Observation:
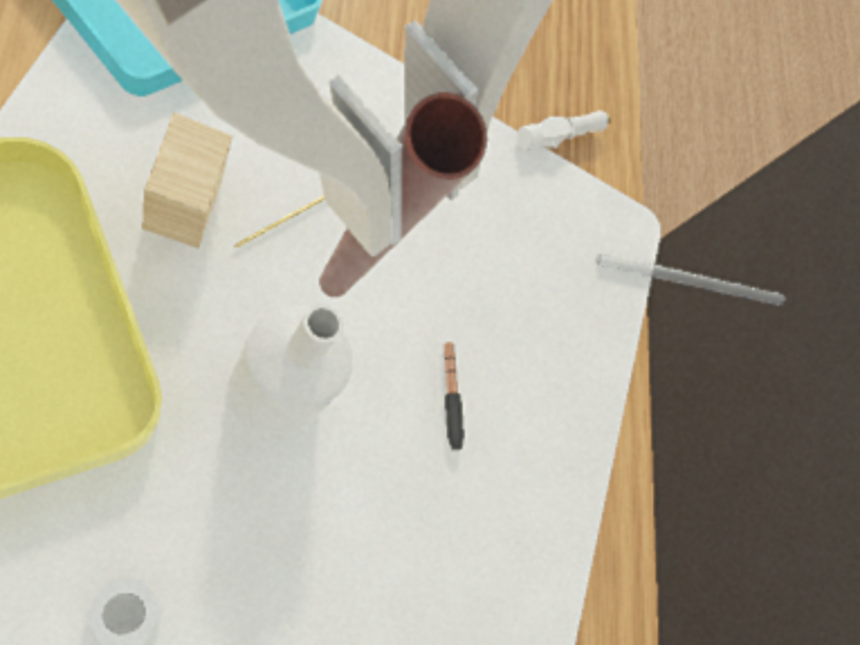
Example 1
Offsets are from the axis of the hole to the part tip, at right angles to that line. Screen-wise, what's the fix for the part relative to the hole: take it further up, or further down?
Take it further down on the screen.
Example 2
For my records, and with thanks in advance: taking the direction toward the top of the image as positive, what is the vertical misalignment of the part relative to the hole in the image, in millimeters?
+4 mm
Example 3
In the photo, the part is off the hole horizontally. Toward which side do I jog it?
The right side
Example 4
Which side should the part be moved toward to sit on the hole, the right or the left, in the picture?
right
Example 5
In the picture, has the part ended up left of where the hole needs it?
Yes
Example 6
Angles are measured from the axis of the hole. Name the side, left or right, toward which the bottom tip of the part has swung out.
right
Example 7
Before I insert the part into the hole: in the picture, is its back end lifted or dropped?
Dropped
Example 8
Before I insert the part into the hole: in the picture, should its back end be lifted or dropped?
Lifted
